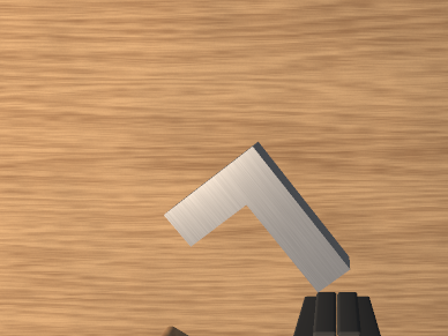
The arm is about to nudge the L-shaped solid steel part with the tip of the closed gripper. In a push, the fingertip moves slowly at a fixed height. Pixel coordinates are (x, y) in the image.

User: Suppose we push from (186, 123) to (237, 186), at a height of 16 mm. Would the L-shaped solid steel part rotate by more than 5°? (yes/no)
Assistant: no
